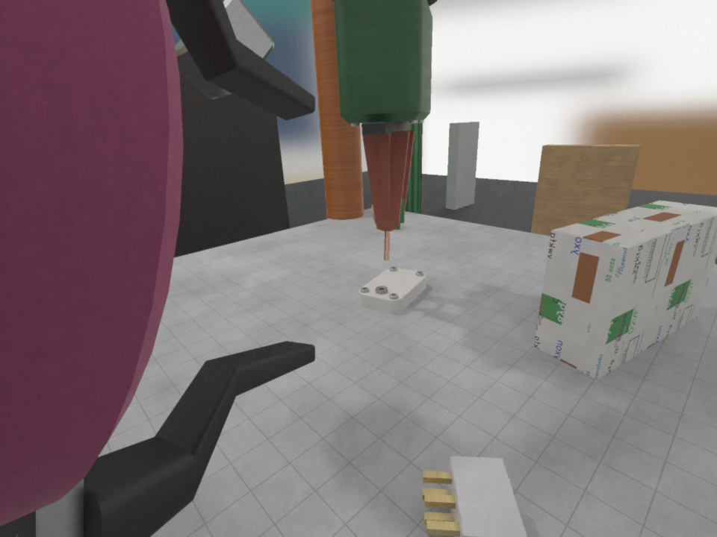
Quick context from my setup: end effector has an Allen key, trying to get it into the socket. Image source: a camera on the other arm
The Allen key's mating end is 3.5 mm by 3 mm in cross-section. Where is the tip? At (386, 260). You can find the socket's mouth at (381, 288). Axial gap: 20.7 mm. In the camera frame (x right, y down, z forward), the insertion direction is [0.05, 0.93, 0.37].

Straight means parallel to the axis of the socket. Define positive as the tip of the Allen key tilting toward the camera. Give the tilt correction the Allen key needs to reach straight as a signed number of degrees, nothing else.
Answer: -17
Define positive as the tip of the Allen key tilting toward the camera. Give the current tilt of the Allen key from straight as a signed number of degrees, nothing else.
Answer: 17
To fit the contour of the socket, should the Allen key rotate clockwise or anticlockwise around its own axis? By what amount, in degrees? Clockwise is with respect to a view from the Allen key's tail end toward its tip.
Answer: Hard to tell from this view: somewhere between 63° clockwise and 25° anticlockwise. I'd look again from closer, or from another side.
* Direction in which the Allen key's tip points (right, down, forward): [-0.02, 1.00, 0.09]
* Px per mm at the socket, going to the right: 1.4
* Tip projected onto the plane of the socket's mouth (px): (387, 288)
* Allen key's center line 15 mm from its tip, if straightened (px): (386, 239)
